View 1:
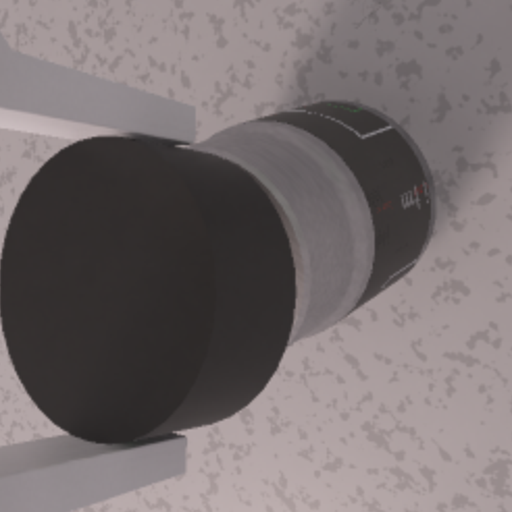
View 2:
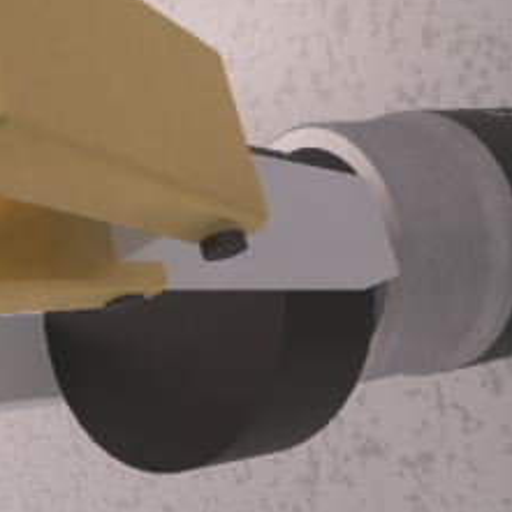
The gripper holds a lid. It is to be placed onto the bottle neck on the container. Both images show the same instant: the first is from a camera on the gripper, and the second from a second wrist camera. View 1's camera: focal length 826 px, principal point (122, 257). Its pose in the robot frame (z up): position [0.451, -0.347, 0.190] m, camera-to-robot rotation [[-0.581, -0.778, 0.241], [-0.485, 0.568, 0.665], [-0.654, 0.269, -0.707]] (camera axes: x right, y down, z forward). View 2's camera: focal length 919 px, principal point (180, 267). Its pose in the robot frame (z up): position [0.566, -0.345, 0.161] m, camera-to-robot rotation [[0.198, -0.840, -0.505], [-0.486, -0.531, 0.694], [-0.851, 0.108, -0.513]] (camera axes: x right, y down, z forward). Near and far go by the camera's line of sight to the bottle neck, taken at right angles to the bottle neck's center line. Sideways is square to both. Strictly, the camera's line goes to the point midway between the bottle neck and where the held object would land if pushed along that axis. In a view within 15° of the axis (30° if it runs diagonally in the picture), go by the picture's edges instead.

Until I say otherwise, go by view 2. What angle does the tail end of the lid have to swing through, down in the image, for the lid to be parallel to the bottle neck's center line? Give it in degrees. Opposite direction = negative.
6

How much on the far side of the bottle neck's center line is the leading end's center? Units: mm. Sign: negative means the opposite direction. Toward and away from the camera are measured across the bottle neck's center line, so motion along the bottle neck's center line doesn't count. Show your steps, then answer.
View 2: leading end at (242, 300), bottle neck at (311, 256)
View 1: leading end at (177, 287), bottle neck at (205, 261)
Let g be the gap along the axis, d the offset away from view 2's camera, and s the offset downward in view 2
s ≈ 6.3 mm
In view 2 it looks 13.2 mm out along the axis: 0.78 g + 0.63 d - 0.01 s = 13.2
In view 1 it looks 2.5 mm across the axis (down is positive): 0.81 d + 0.59 s = 2.5
Solving: g = 18.2 mm, d = -1.5 mm
=> -1.5

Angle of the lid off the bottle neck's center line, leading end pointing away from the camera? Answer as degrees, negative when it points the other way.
16
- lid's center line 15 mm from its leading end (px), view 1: (126, 288)
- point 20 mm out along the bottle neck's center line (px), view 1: (147, 288)
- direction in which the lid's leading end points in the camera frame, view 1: [0.69, 0.02, 0.72]
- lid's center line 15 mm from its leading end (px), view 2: (185, 301)
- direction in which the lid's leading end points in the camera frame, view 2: [0.69, 0.02, 0.72]
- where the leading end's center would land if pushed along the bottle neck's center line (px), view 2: (321, 288)
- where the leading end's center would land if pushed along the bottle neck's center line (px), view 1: (229, 262)
